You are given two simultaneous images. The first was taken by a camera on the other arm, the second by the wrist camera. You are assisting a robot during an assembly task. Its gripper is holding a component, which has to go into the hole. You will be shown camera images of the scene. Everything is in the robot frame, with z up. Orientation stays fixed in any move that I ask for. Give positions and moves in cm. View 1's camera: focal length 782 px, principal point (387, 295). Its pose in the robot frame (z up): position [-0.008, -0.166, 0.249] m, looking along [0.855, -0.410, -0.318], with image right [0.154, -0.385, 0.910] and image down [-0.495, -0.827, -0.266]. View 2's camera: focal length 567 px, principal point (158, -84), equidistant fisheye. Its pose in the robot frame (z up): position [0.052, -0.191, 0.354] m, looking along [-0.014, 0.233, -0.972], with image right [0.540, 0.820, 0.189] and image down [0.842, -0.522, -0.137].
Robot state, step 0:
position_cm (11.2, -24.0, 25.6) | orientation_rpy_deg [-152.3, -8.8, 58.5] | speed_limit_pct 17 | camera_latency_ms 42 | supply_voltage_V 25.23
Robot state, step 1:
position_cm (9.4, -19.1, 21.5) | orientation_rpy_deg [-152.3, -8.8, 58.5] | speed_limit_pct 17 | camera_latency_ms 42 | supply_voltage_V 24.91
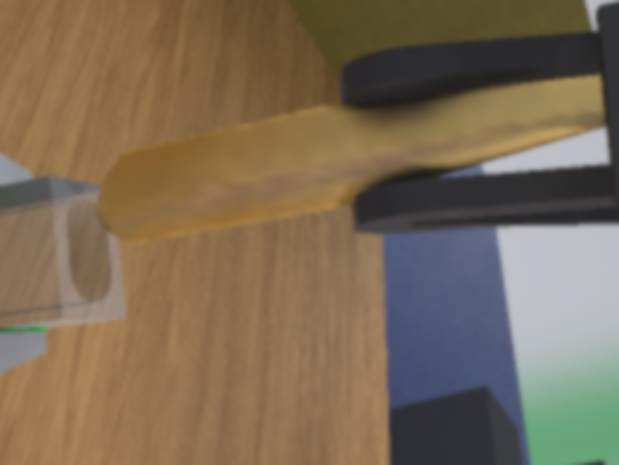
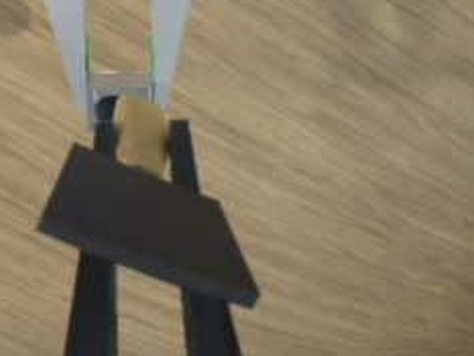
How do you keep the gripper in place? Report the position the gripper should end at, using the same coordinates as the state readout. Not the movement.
(9.4, -19.1, 21.5)

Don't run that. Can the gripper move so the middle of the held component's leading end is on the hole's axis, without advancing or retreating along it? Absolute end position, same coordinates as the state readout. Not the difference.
(9.2, -19.8, 21.4)

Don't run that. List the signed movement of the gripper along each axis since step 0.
(-1.8, 4.9, -4.1)
